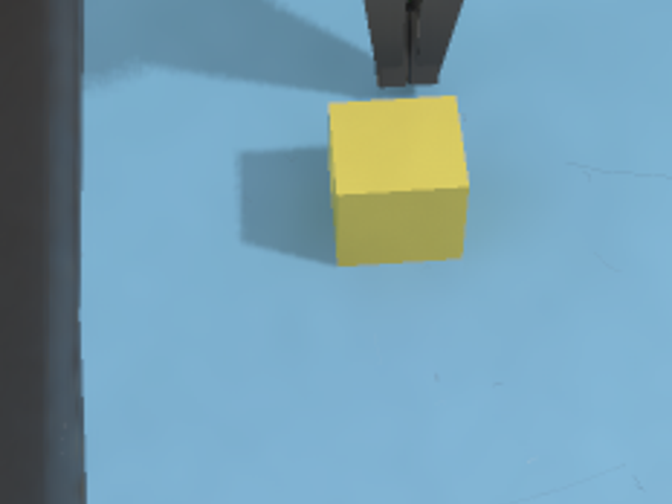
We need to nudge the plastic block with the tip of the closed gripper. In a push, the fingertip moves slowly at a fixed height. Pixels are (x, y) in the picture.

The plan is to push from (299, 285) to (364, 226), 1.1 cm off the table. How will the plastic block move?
It slides along with almost no turn.
